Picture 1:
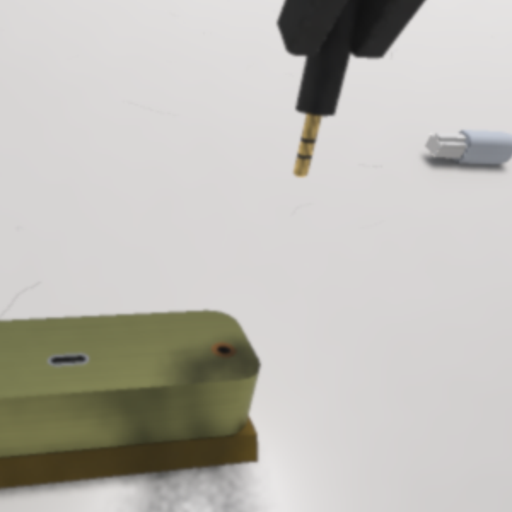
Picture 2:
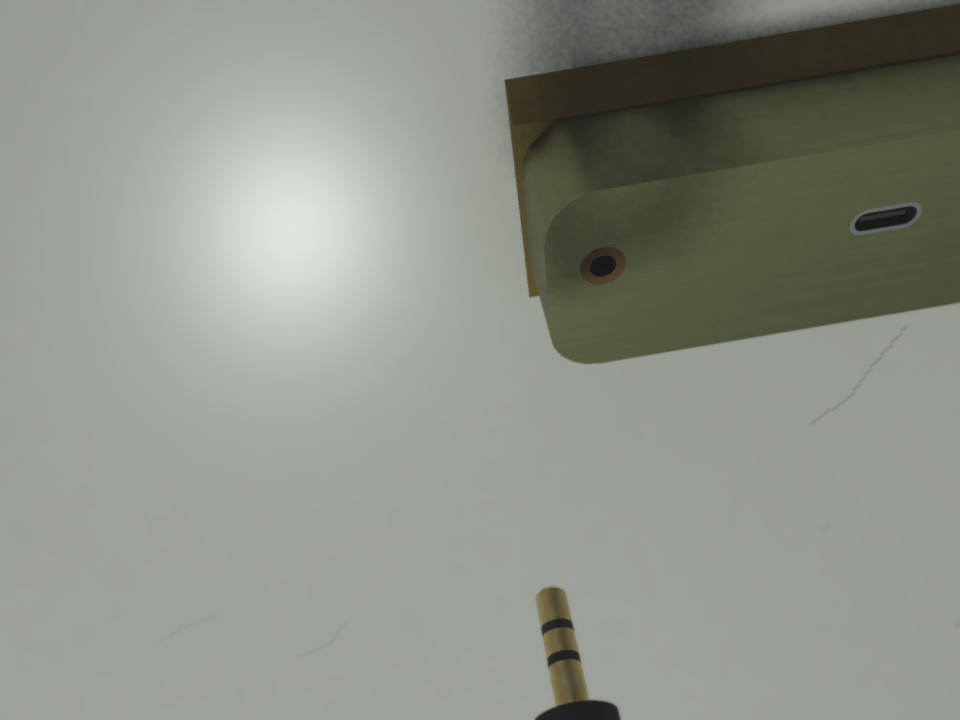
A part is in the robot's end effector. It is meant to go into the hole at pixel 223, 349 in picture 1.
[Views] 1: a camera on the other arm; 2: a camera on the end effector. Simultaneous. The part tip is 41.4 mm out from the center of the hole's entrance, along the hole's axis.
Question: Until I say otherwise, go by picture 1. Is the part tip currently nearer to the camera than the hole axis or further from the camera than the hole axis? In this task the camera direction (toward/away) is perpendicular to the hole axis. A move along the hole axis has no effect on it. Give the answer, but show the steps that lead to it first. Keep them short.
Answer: Picture 1: leading end at (299, 175), hole at (223, 349)
Picture 2: leading end at (549, 591), hole at (603, 266)
Let g be the gap along the axis, d the offset away from picture 1's camera, and s the offset to the right in picture 1
s ≈ 9.5 mm
In picture 1 it looks 43.6 mm out along the axis: 0.82 g + 0.58 d - 0.02 s = 43.6
In picture 2 it looks -18.6 mm across the axis (right is positive): -0.66 d - 0.75 s = -18.6
Solving: g = 41.1 mm, d = 17.4 mm
Answer: further

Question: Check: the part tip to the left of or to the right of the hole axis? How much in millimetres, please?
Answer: right, 9.5 mm

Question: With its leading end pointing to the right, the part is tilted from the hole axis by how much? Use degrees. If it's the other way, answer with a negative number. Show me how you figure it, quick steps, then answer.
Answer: Leading end at (299, 175)
20 mm back along its center line: (322, 80)
If it were straight, that would be at (322, 80)
The difference has a component of 0.0 px to the right
At about 4.81 px/mm, that's 0.0 / 4.81 = 0.0 mm
Its back end leans asin(0.0 / 20) = 0° that way
Answer: 0
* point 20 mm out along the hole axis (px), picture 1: (236, 282)
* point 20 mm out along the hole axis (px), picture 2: (641, 364)
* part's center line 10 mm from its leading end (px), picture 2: (567, 678)
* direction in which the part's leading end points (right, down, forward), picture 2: [-0.12, -0.69, 0.71]
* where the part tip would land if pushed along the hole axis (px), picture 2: (499, 344)
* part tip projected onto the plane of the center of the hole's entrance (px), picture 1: (265, 322)

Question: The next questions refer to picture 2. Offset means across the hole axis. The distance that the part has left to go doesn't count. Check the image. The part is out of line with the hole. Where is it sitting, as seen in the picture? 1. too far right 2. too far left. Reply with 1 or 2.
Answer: 2

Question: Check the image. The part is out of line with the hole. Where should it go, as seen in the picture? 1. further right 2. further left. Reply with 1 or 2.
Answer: 1
